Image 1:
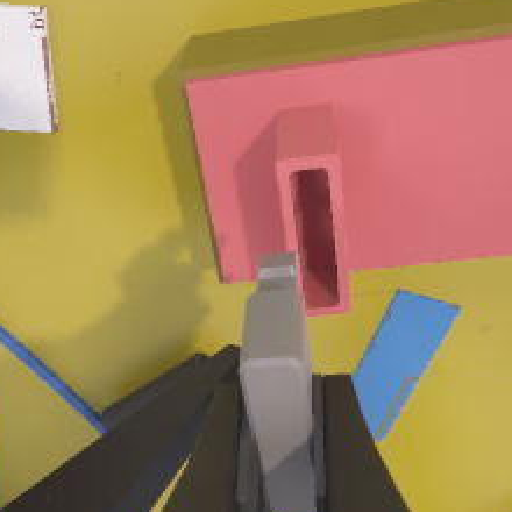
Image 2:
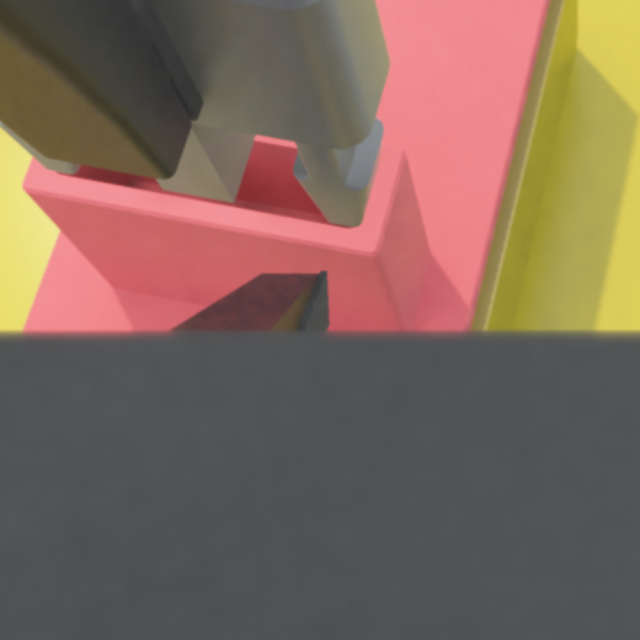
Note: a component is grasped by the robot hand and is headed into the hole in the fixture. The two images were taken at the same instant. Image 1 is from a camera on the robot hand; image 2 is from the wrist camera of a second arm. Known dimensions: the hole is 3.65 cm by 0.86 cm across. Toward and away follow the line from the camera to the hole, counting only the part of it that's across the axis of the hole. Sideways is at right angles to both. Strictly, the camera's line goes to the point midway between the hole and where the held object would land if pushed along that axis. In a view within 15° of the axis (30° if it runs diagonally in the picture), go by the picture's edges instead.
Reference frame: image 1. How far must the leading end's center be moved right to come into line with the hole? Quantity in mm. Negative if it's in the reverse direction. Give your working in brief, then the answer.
Leading end at (286,316), hole at (315,242)
Gap along the axis ≈ 18.1 mm
Pushed straight in, it lands at (287,271)
Its miss has a component of 28.9 px left
Scale that way ≈ 4.3 px/mm
Offset = 28.9 / 4.3 = 6.7 mm
Answer: +6.7
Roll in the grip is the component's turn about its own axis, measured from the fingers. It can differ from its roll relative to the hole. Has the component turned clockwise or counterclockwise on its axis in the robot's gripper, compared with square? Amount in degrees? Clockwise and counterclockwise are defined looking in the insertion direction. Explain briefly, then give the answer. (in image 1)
Across its leading end, its midline runs from (268,317) to (304,314)
Square in the fingers, that would run from (268,317) to (304,314)
So it's rolled about 0°
Answer: 0°
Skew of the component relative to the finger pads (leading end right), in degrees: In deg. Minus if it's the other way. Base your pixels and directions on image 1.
0
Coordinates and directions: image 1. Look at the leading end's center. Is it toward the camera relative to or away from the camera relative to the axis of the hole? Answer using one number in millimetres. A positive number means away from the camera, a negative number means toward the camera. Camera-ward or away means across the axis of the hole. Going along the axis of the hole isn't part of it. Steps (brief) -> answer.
Image 1: leading end at (286,316), hole at (315,242)
Image 2: leading end at (211,163), hole at (213,167)
Let g be the gap along the axis, d the offset away from image 1's camera, and s the offset to the right in image 1
s ≈ -6.7 mm
In image 1 it looks 15.5 mm out along the axis: 0.5 g + 0.86 d + 0.03 s = 15.5
In image 2 it looks 0.5 mm out along the axis: 0.51 g - 0.64 d + 0.57 s = 0.5
Solving: g = 18.1 mm, d = 7.7 mm
Answer: +7.7
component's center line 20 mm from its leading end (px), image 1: (285,375)
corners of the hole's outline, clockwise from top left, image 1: (288,171), (328,166), (340,305), (305,309)
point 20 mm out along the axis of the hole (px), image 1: (317,291)
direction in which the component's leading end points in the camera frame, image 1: [0.07, -0.62, 0.78]
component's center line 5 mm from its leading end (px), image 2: (197,138)
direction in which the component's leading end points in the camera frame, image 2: [0.00, 0.35, 0.94]
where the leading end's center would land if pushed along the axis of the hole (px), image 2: (254,237)
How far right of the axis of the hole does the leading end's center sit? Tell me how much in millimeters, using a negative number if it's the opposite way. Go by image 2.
+0.1
